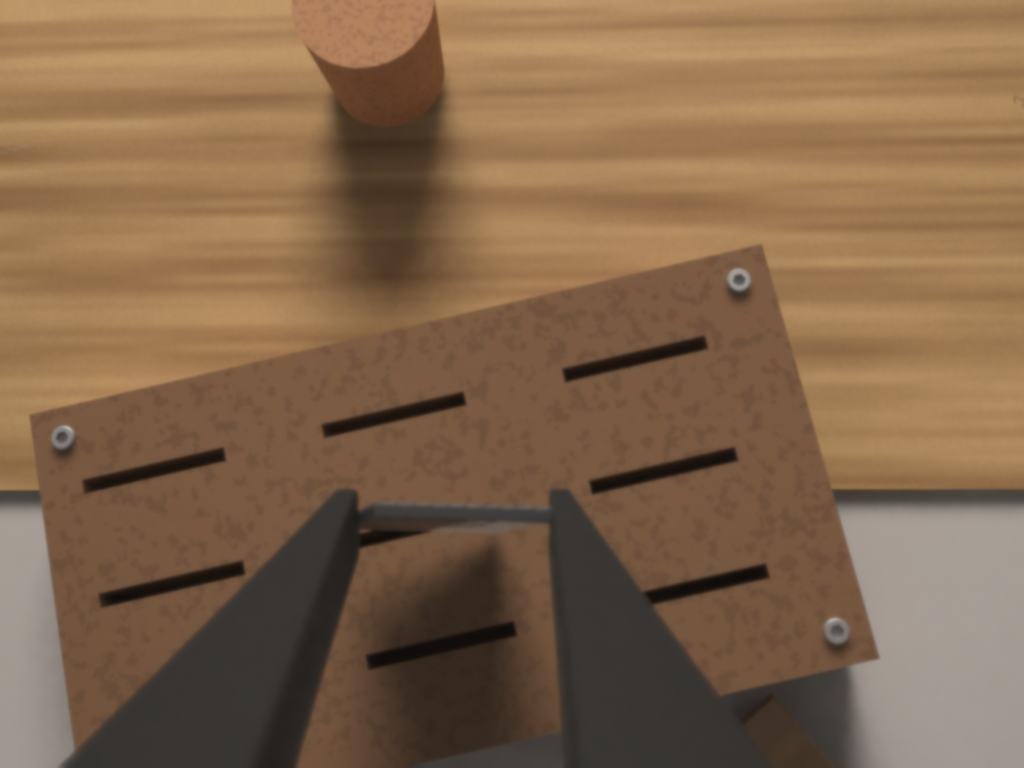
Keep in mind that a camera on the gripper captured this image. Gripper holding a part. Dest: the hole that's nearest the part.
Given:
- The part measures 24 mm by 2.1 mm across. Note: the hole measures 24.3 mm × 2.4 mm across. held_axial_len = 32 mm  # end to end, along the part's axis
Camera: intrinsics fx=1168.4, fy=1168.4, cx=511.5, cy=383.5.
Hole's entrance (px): [416, 527]

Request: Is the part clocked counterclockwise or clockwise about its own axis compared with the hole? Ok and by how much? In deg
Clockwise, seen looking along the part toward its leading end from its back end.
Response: Clockwise, 13 degrees

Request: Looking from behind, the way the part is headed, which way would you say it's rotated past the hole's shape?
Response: Clockwise.

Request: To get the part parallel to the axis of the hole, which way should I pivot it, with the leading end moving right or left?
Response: Right

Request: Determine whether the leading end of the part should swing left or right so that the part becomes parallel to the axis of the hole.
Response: Right

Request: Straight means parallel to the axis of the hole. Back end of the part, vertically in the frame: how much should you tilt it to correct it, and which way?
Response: 2°, up

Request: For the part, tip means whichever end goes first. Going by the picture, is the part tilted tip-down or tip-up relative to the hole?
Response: tip-up
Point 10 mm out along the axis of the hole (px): [407, 522]

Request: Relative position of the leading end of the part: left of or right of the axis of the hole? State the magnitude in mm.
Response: Right, 1.7 mm

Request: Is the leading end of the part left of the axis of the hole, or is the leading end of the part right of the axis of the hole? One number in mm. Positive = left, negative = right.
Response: -1.7
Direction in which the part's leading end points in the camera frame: [-0.25, 0.17, 0.95]
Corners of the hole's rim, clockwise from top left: [342, 537], [488, 503], [491, 518], [345, 551]

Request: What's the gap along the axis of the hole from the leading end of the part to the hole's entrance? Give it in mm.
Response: Unclear when looking along the axis: roughly 0 to 11 mm. A side view would help.
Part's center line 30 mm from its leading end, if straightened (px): [392, 504]
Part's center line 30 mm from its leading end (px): [462, 513]
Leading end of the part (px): [422, 524]
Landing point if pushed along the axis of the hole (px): [427, 527]
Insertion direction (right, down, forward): [0.06, 0.21, 0.98]
